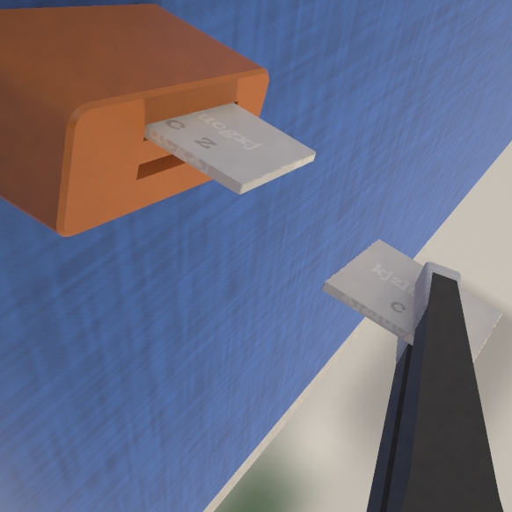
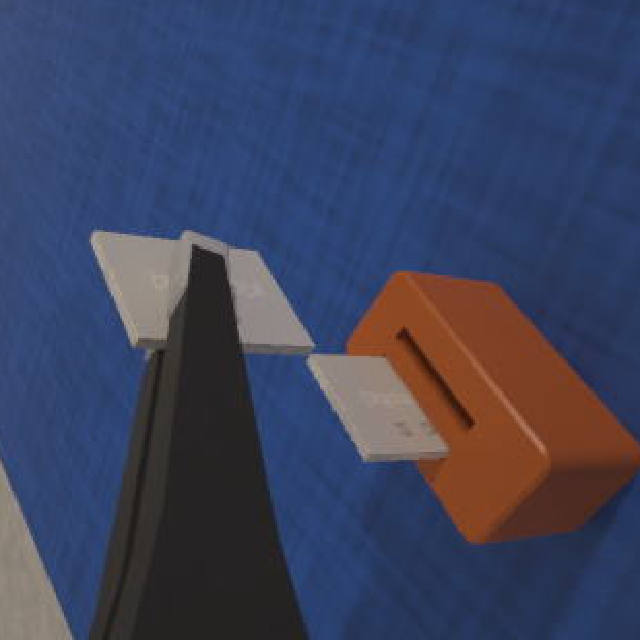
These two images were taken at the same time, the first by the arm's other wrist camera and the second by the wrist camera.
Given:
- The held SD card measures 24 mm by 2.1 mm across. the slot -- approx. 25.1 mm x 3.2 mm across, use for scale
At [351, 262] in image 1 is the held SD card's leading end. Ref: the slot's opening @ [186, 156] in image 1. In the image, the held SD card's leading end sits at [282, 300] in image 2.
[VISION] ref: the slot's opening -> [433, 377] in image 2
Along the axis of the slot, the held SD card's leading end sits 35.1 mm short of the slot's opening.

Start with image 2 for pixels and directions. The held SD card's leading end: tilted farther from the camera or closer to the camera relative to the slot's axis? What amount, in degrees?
0°
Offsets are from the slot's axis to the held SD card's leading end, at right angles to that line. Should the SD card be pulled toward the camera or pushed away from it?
pulled
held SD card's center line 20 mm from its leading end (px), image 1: [434, 312]
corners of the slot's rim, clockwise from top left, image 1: [138, 164], [229, 135], [226, 148], [136, 180]
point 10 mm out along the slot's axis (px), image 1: [229, 182]
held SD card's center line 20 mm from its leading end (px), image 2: [181, 291]
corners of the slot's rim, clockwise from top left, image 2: [403, 325], [475, 423], [465, 434], [395, 337]
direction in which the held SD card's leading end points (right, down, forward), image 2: [0.84, 0.09, 0.54]
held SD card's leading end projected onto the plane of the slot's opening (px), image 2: [427, 313]
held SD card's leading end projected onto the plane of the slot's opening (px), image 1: [211, 176]
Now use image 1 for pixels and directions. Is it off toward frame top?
No
